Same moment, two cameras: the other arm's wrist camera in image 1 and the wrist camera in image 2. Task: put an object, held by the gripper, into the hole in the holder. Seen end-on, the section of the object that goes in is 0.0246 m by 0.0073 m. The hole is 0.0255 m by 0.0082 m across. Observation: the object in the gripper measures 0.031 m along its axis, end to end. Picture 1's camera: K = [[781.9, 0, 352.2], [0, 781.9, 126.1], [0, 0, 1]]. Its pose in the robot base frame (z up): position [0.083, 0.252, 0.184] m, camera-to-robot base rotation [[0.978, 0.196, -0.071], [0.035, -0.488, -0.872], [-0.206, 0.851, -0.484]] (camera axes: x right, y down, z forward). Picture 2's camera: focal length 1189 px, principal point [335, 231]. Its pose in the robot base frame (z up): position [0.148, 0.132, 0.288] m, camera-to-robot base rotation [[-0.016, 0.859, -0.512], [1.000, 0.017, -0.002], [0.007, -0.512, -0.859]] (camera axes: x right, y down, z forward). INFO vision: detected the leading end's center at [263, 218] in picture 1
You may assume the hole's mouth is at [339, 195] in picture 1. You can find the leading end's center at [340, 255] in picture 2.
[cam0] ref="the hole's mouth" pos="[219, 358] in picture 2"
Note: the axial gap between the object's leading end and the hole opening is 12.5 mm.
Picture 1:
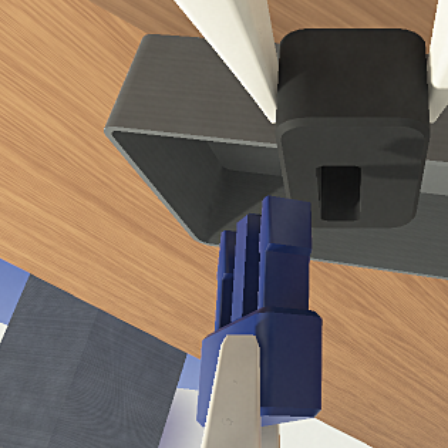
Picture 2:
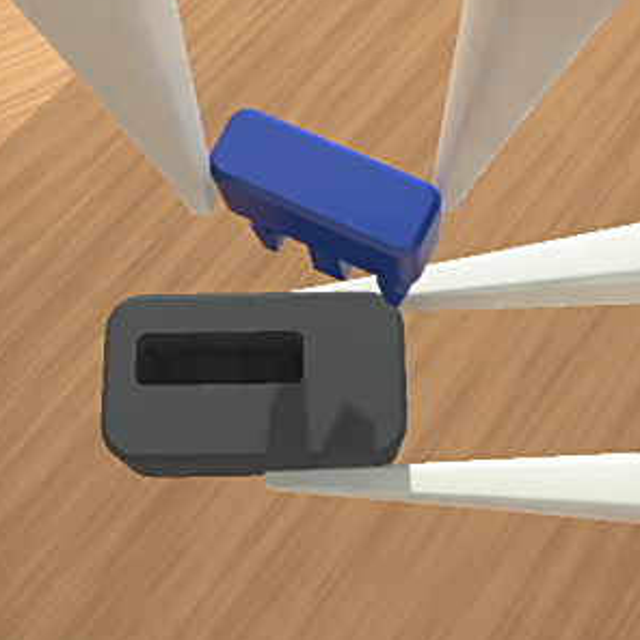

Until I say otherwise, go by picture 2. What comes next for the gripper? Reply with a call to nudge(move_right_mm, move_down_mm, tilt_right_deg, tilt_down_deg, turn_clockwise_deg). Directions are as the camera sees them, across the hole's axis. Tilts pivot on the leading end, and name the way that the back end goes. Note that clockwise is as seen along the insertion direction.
nudge(-18.2, 12.4, 5, 0, -27)

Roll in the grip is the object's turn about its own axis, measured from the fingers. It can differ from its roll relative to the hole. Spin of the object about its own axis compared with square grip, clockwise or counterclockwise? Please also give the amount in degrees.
clockwise, 27 degrees
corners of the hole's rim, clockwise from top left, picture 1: [315, 165], [361, 165], [360, 220], [320, 220]
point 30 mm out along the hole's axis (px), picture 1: [338, 354]
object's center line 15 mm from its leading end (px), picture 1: [259, 311]
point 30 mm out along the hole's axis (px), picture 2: [199, 306]
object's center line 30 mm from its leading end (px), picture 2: [322, 181]
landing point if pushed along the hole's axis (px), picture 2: [340, 279]
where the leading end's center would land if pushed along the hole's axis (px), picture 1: [267, 151]

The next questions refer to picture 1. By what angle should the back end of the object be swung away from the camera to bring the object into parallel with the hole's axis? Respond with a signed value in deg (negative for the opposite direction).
-5

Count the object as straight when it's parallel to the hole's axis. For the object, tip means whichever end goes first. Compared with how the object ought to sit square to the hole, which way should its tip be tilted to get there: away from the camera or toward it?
Away from the camera

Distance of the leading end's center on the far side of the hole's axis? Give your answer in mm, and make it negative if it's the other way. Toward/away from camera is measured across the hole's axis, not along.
-17.6

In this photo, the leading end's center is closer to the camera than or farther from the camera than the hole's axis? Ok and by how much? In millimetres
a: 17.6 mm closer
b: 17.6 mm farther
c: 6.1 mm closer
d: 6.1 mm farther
a
